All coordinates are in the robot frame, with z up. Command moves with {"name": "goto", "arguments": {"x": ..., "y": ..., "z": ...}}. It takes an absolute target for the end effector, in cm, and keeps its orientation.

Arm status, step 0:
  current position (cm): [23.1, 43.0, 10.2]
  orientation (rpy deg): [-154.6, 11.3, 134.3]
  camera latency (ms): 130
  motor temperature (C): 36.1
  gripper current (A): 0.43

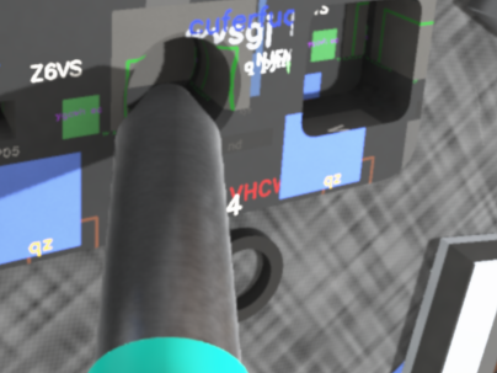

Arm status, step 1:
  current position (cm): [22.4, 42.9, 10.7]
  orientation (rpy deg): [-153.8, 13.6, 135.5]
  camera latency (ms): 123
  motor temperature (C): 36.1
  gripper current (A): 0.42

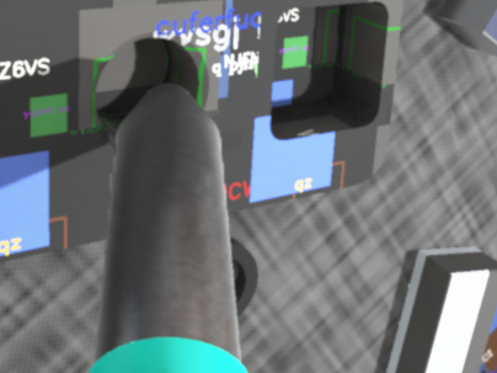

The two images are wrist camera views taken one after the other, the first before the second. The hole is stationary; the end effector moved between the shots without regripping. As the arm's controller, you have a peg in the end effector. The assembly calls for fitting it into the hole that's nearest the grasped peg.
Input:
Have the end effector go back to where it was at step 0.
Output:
{"name": "goto", "arguments": {"x": 23.1, "y": 43.0, "z": 10.2}}
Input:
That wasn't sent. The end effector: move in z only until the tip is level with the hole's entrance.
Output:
{"name": "goto", "arguments": {"x": 22.4, "y": 42.9, "z": 9.7}}
